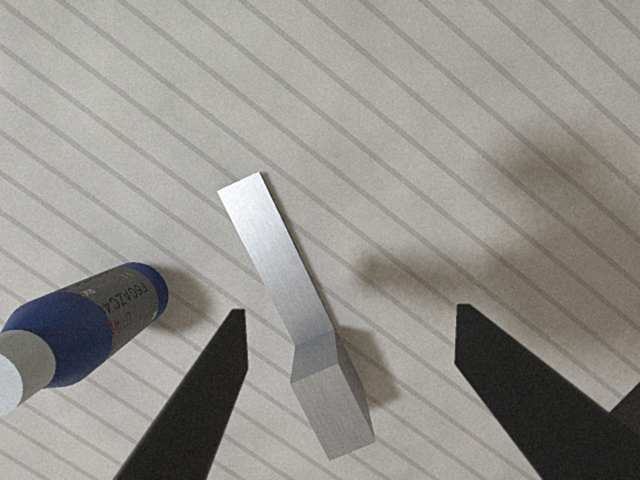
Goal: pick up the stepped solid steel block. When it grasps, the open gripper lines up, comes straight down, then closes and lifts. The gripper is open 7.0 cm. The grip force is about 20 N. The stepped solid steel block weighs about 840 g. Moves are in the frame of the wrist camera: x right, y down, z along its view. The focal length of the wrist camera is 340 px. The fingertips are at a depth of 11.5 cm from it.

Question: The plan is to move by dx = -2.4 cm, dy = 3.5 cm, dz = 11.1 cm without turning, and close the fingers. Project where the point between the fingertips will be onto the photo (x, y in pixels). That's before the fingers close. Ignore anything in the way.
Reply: (300, 342)

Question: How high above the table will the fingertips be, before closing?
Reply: 1.0 cm

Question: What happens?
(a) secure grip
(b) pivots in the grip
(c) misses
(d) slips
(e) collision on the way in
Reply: a
